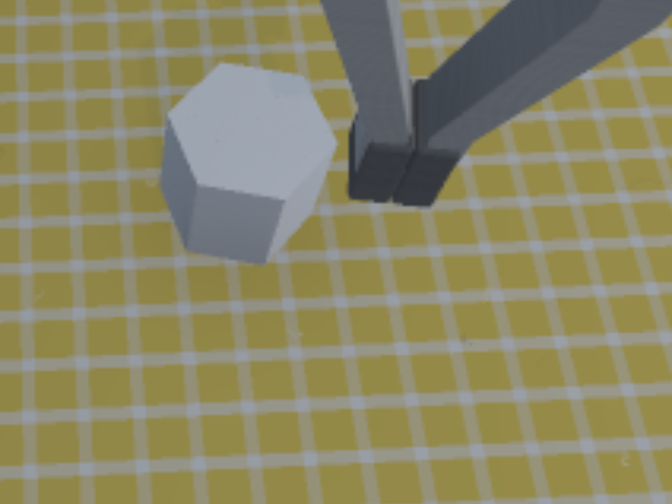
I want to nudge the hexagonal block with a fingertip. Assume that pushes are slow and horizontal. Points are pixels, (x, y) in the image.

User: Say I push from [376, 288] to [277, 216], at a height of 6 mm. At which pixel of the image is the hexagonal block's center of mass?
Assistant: [242, 166]

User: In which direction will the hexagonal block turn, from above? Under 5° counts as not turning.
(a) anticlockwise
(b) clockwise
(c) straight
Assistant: c
